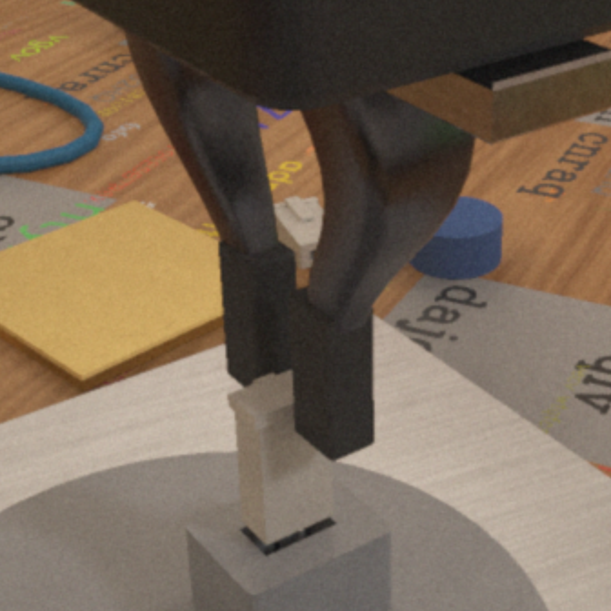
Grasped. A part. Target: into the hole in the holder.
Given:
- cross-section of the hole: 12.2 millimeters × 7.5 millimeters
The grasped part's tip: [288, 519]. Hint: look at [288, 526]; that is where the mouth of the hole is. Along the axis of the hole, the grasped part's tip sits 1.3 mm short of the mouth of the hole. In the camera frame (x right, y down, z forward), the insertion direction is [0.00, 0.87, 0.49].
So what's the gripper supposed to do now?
It's lined up and straight, so guide it straight in.
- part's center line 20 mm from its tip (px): [282, 404]
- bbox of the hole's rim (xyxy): [238, 498, 337, 556]
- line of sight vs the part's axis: 52 degrees
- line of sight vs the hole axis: 51 degrees
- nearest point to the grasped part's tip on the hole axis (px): [288, 519]
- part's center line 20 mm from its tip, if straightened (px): [282, 404]
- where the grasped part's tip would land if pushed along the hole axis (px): [288, 526]
